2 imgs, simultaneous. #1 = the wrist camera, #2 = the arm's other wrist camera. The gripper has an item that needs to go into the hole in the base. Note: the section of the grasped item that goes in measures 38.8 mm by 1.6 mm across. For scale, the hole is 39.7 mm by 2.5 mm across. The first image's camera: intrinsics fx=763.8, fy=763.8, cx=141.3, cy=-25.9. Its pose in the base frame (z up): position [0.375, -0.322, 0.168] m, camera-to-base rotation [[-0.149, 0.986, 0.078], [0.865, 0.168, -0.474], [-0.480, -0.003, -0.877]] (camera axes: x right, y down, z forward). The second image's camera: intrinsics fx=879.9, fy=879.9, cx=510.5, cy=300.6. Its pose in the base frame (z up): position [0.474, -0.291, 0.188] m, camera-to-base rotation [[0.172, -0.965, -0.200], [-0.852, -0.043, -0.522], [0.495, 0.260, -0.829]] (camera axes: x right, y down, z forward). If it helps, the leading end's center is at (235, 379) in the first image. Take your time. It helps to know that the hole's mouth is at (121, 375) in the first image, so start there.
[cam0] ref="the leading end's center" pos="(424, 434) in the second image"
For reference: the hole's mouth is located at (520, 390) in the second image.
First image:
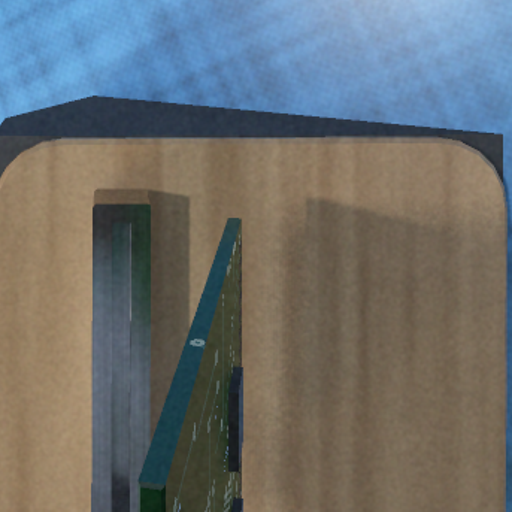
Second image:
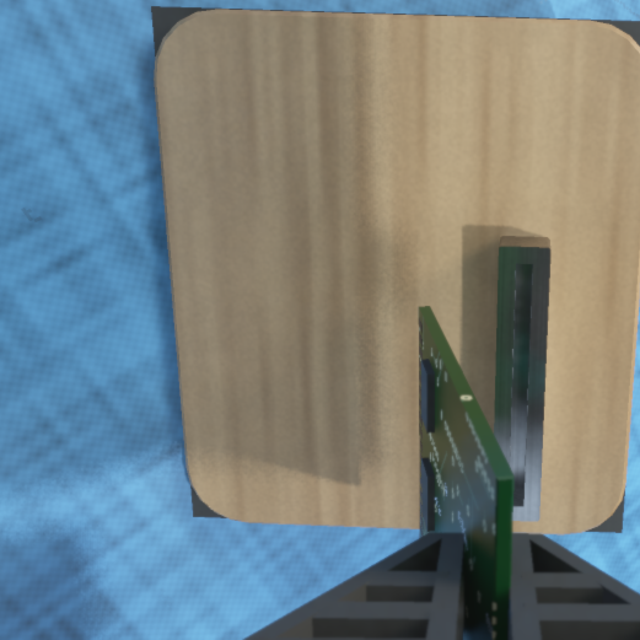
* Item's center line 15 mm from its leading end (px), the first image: (220, 454)
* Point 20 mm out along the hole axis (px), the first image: (123, 475)
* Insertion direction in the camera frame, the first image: [-0.04, 0.00, 1.00]
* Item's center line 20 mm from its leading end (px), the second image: (447, 503)
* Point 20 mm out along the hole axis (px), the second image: (518, 448)
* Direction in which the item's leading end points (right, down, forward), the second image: [-0.23, -0.29, 0.93]
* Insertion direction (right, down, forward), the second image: [0.02, -0.28, 0.96]
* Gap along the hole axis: 8.6 mm
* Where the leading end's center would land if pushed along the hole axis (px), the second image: (431, 410)
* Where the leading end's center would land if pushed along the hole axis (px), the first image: (224, 344)
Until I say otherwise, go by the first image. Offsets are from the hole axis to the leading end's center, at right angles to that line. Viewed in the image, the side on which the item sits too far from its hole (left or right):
Right
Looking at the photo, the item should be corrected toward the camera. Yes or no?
No
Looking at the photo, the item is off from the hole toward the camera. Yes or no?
Yes
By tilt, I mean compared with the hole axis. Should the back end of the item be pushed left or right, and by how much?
Right, 14°
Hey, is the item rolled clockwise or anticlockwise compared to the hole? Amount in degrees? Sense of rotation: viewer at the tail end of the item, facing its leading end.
0°
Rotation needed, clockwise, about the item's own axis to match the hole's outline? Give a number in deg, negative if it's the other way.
0
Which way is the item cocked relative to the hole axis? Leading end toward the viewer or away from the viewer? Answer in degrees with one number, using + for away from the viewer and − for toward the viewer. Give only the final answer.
3
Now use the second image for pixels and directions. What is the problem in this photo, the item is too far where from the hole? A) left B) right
A
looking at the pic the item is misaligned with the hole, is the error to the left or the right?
to the left
